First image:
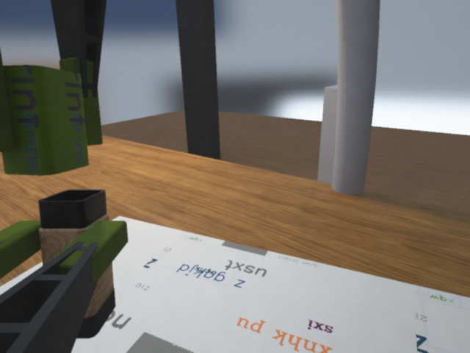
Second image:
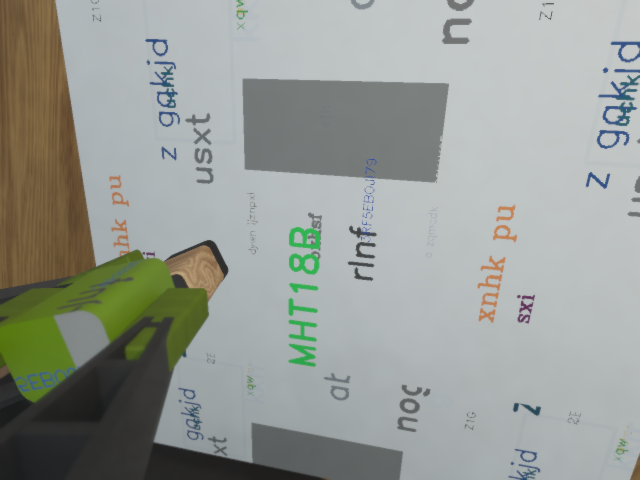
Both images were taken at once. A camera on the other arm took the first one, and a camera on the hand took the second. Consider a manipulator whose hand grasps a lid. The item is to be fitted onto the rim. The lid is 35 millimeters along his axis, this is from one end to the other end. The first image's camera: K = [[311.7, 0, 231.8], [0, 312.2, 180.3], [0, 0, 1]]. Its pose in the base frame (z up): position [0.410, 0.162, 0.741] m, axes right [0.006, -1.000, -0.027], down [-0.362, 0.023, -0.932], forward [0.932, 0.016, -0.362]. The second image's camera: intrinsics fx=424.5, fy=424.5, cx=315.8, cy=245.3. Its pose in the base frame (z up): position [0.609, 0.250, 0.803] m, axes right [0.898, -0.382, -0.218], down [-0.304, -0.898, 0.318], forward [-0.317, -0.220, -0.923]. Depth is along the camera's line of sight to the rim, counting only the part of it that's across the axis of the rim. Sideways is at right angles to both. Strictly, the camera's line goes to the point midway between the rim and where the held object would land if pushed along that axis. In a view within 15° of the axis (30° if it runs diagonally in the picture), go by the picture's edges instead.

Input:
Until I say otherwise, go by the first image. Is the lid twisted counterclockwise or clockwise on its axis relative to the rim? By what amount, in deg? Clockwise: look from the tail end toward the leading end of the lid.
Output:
Clockwise, 10°

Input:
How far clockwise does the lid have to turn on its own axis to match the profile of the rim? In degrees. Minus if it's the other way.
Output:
-10

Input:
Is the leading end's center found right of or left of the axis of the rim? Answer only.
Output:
Left

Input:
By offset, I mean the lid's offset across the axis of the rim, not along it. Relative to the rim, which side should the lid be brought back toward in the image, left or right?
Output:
Right

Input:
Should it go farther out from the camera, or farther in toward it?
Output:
Farther in toward the camera, 8 mm.

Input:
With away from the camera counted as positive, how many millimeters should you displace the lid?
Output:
-8 mm

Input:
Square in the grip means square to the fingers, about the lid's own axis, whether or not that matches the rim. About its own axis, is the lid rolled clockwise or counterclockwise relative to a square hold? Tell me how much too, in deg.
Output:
Counterclockwise, 12°

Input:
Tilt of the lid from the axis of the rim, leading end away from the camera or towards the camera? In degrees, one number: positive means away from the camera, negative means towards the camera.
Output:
+2

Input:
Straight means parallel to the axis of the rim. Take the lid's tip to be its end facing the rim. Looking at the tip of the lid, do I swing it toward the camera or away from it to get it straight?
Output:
Toward
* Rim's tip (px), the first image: (74, 194)
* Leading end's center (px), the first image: (50, 169)
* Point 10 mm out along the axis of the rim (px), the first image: (72, 167)
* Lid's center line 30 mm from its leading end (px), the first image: (39, 84)
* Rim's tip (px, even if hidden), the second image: (153, 315)
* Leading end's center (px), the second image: (135, 294)
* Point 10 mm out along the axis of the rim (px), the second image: (139, 329)
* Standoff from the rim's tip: 9 mm
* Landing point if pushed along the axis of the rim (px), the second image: (148, 283)
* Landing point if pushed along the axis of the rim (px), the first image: (52, 192)

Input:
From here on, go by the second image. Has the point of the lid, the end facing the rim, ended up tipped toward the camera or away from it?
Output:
Toward the camera

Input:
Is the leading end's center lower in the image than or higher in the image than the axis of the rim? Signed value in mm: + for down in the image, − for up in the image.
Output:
-8

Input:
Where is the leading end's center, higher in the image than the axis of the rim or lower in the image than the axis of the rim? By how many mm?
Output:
Higher, 8 mm
